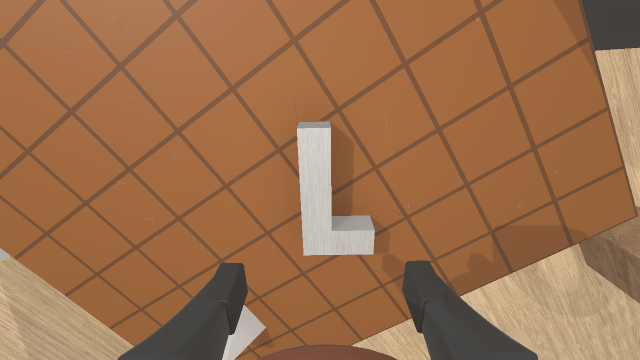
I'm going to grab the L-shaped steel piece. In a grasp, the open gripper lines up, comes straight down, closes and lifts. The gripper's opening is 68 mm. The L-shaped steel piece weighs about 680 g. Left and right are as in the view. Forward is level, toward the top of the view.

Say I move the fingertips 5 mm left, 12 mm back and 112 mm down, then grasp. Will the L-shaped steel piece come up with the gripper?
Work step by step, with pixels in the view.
Open fingertips: (276, 192) and (357, 191)
Their height above the table: 11 mm
Way in: clear.
The fingers overlap it by 13 mm from their tips.
Width at the pads: 23 mm
Once gripped, the pads press on it head-on.
Weight: about 680 g
Center of mass: (325, 202), 11 mm horizontally from the middle of where it's gripped
The pads can hold that.
Answer: Yes.

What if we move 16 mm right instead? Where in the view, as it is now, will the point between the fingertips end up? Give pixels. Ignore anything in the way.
(362, 277)

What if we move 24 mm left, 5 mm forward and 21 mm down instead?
(276, 238)
